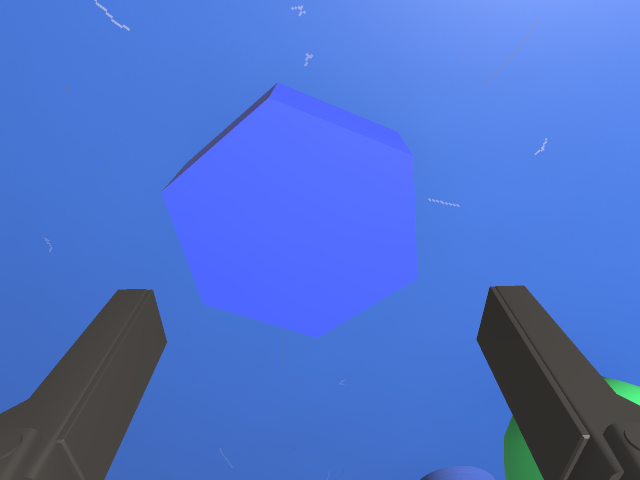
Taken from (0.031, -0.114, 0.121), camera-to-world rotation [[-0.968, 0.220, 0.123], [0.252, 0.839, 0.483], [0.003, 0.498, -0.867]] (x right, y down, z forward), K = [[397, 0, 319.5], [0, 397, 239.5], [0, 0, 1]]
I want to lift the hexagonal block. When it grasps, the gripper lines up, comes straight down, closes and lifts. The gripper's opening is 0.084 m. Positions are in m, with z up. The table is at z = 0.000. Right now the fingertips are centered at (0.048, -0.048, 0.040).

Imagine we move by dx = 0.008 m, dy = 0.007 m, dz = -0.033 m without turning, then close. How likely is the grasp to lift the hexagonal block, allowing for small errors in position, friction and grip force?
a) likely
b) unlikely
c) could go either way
c

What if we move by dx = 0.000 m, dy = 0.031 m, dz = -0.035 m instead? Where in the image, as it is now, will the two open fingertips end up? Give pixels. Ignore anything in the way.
(229, 316) and (453, 314)
